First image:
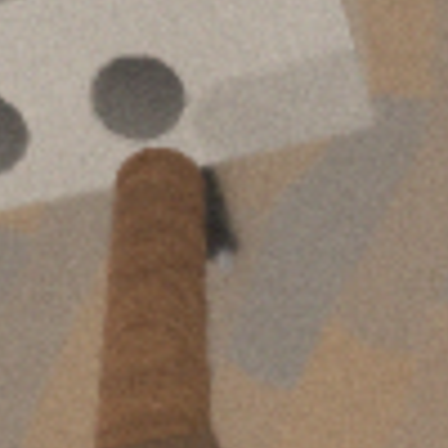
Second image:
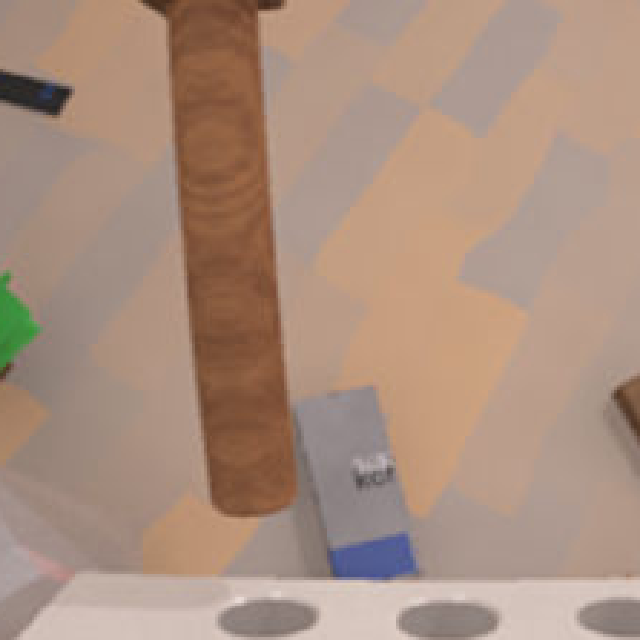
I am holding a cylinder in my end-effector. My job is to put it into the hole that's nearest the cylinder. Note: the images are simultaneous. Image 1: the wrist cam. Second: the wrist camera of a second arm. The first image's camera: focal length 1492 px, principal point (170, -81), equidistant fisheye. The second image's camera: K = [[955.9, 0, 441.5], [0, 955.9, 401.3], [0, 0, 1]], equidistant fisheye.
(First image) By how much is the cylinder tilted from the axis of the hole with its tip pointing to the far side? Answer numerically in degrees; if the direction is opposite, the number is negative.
1

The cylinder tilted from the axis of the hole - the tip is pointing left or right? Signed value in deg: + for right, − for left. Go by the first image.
-4

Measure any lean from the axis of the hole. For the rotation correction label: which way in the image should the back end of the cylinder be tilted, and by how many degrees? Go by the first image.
Left, 4°

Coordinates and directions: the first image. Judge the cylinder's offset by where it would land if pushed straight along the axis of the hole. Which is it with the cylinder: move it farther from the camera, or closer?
Move it closer to the camera, 4 mm.

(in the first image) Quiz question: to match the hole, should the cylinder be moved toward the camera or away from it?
Toward it

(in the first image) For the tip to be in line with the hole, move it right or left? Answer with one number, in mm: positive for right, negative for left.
-3

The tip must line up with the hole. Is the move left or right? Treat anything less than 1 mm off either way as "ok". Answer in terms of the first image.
left
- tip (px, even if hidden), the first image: (159, 182)
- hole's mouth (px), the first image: (138, 100)
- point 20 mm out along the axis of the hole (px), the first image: (115, 199)
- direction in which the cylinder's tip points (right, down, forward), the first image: [0.00, -0.31, 0.95]
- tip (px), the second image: (255, 506)
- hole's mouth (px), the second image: (267, 614)
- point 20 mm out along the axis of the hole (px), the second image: (254, 396)
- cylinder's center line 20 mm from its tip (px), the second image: (232, 288)
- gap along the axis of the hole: 9 mm
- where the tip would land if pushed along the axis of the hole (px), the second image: (261, 593)
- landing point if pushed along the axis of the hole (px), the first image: (166, 140)
